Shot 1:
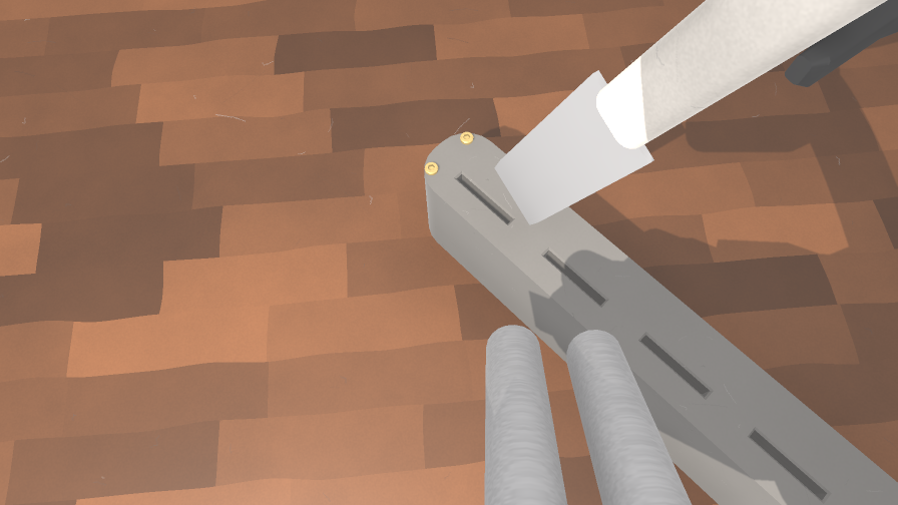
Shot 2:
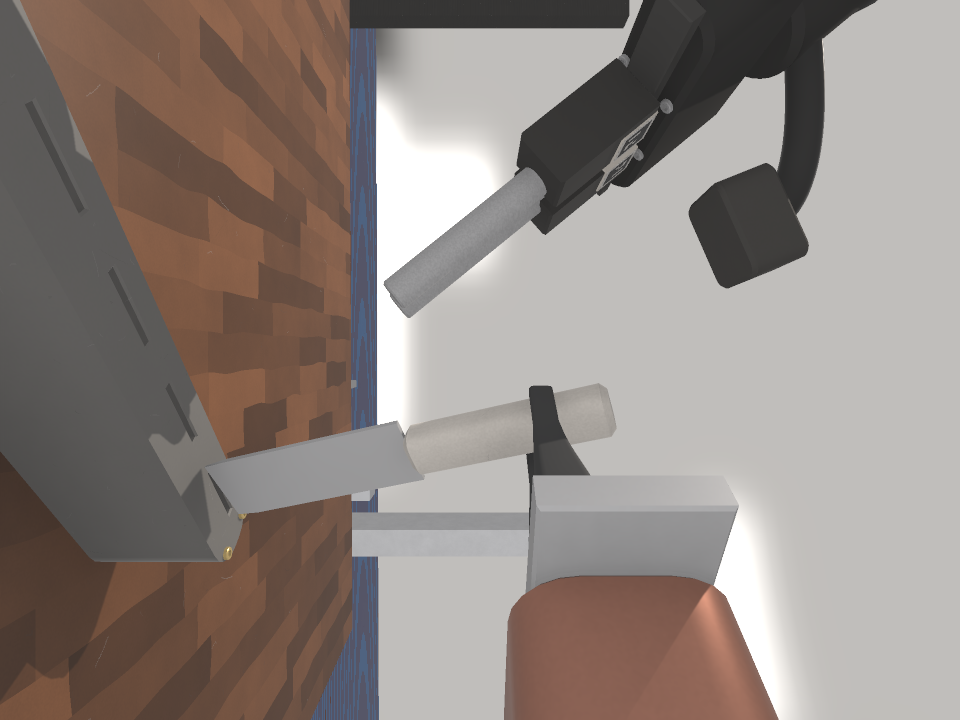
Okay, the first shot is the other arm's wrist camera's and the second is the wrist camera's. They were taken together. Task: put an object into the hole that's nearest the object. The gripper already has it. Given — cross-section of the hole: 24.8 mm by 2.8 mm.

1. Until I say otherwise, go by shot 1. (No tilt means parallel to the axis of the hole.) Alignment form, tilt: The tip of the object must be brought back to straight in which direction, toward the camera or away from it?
The tip must be brought back 10° toward the camera.

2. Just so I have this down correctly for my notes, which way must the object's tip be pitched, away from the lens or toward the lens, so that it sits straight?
Toward

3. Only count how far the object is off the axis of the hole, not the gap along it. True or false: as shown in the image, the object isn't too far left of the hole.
True

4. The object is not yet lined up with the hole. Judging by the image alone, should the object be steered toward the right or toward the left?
Toward the left

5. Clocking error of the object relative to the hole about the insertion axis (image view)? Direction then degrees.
CW 11 deg

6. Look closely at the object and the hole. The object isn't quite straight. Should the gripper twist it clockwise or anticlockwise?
anticlockwise

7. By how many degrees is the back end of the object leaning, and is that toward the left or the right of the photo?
16°, toward the right.

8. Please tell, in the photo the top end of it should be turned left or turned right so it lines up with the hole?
left

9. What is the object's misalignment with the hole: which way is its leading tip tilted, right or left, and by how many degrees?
Left, 16 degrees
